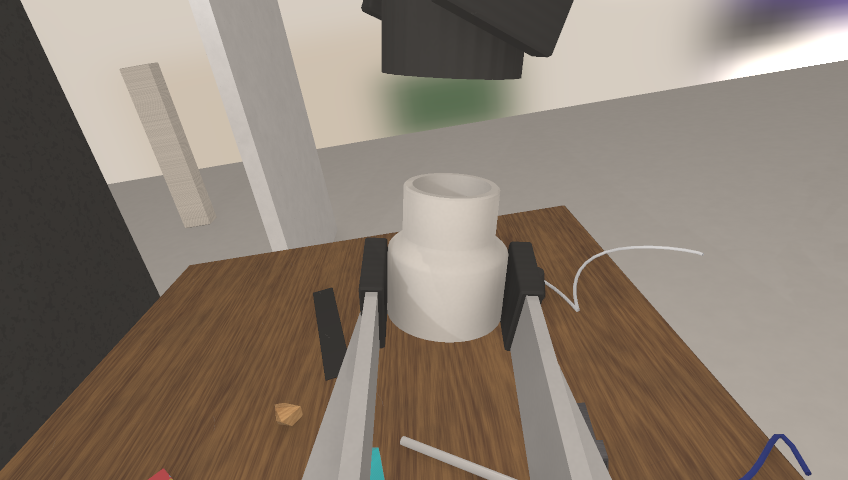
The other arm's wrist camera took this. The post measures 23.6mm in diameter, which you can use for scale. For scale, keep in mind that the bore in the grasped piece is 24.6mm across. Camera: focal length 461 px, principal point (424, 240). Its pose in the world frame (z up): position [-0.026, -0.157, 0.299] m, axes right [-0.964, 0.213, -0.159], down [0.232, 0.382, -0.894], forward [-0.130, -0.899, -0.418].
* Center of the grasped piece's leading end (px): (450, 74)
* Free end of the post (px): (451, 184)
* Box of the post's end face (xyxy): [406, 172, 498, 198]
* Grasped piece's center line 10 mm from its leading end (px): (454, 20)
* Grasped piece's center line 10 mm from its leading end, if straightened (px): (454, 20)
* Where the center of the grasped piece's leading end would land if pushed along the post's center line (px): (443, 195)
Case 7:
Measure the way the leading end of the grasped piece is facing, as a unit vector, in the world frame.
[0.20, 0.00, -0.98]
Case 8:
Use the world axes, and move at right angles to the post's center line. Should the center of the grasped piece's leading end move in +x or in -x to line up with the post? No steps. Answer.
-x
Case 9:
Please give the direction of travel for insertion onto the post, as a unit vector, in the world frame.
[0.20, 0.00, -0.98]
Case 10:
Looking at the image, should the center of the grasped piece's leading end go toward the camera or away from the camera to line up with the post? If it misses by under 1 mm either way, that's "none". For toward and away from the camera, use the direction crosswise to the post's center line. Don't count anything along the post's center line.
Away
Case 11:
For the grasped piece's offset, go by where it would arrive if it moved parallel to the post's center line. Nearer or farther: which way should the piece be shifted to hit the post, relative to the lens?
Farther
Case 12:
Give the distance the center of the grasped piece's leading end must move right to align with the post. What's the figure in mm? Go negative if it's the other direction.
2
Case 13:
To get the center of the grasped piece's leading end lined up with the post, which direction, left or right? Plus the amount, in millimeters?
Right, 2 mm
